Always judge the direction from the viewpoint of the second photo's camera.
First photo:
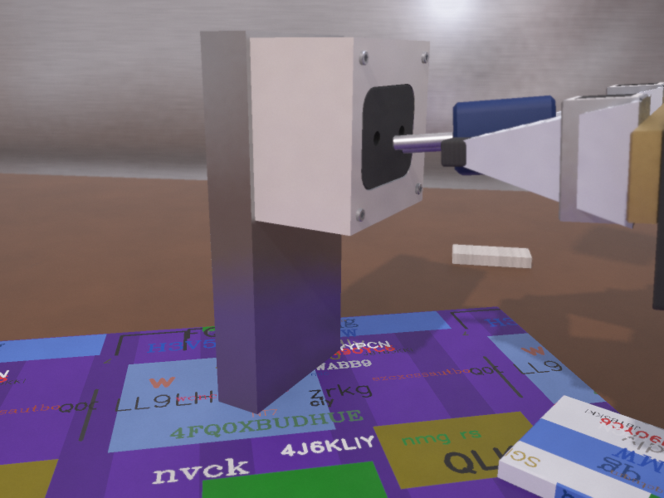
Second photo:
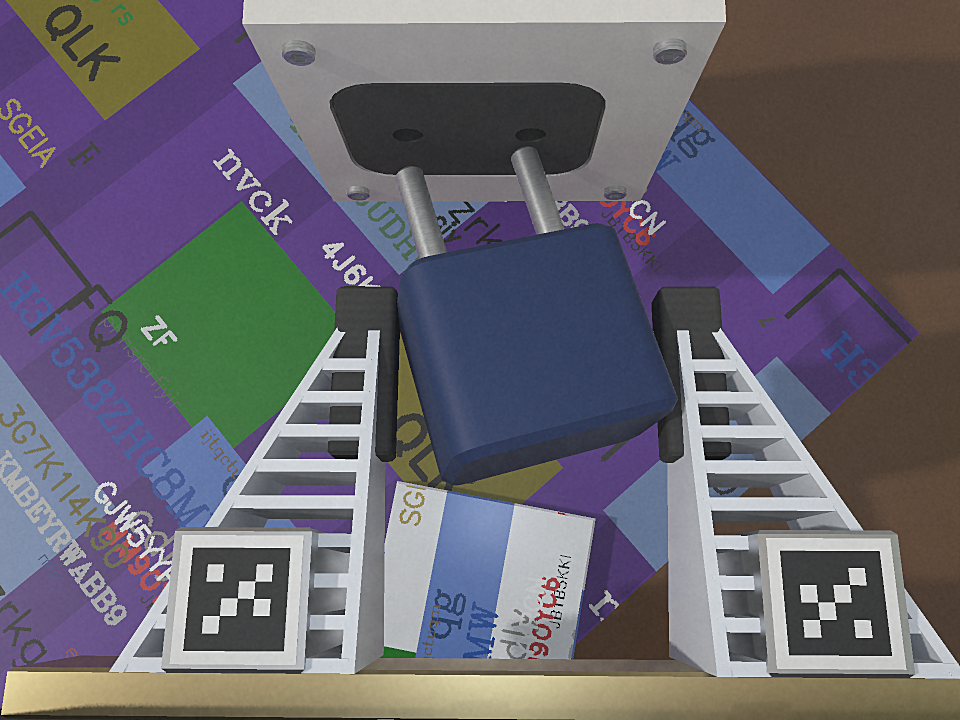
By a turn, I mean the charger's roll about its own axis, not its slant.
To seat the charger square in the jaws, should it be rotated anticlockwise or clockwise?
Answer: anticlockwise

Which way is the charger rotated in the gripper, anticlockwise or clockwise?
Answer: clockwise
